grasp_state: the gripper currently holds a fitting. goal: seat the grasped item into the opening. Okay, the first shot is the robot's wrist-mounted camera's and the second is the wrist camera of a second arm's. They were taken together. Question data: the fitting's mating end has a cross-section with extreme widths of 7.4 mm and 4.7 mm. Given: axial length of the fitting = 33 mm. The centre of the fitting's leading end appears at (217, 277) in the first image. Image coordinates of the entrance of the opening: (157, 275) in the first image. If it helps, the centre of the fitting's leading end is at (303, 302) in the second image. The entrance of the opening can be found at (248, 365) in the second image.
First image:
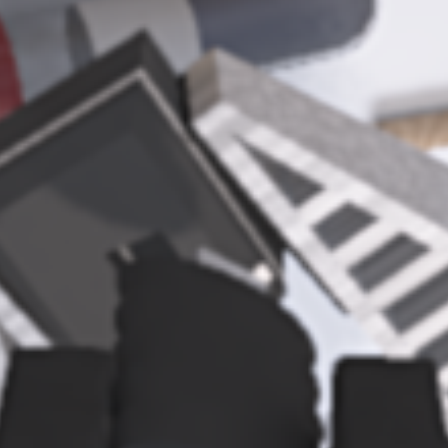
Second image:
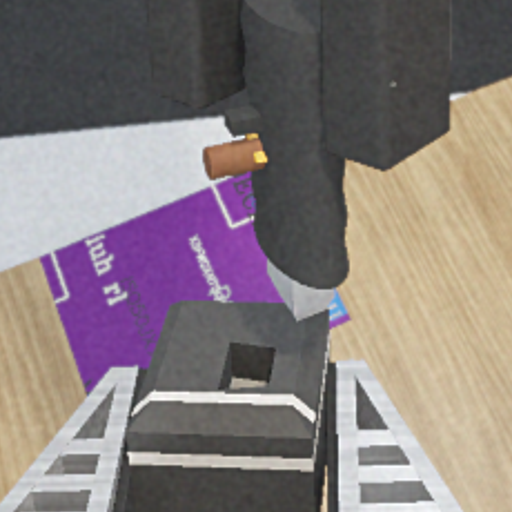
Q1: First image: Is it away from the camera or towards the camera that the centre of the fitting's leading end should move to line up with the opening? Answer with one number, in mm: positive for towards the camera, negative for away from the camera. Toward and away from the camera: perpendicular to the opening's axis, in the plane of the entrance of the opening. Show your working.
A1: The first image: tip at (217, 277), opening at (157, 275)
The second image: tip at (303, 302), opening at (248, 365)
Let g be the gap along the axis, d the offset away from the first image's camera, and s the offset to the right in the first image
s ≈ 4.7 mm
In the first image it looks -0.2 mm out along the axis: 0.43 g + 0.9 d - 0.03 s = -0.2
In the second image it looks 5.6 mm out along the axis: 0.81 g - 0.41 d - 0.42 s = 5.6
Solving: g = 7.5 mm, d = -3.7 mm
=> -3.7

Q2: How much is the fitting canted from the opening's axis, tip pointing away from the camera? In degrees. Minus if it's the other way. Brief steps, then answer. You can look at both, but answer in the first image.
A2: Tip at (217, 277)
20 mm back along its center line: (219, 408)
If it were straight, that would be at (215, 401)
The difference has a component of 6.4 px away from the camera
At about 12.73 px/mm, that's 6.4 / 12.73 = 0.5 mm
Its back end leans asin(0.5 / 20) = 1° that way, so its tip points towards the camera
=> -1

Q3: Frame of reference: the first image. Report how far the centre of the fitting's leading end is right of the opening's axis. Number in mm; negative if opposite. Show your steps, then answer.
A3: Tip at (217, 277), opening at (157, 275)
Gap along the axis ≈ 7.6 mm
Pushed straight in, it lands at (217, 237)
Its miss has a component of 58.6 px right
Scale that way ≈ 12.51 px/mm
Offset = 58.6 / 12.51 = 4.7 mm
=> 4.7

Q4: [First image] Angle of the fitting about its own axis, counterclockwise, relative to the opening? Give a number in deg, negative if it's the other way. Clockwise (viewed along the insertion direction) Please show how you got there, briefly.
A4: Across its tip, its midline runs from (188, 263) to (245, 292)
Matched to the opening, that would run from (198, 252) to (234, 302)
So it's rolled about 27° counterclockwise
=> 27
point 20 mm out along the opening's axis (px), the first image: (149, 393)
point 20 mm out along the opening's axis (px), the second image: (238, 192)
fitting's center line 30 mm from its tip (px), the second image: (289, 28)
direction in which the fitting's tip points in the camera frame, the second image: [0.04, 0.94, 0.34]
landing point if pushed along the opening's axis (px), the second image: (305, 366)
